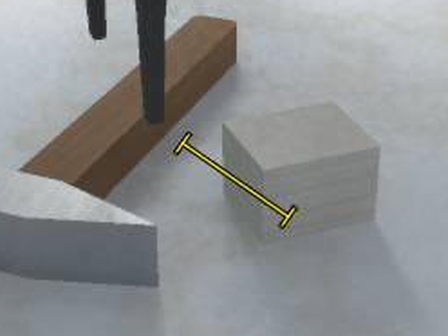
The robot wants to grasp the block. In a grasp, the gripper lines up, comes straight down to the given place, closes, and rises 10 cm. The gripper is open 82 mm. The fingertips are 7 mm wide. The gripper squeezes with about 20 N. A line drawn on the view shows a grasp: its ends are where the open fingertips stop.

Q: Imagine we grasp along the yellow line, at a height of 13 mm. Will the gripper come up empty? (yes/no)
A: yes
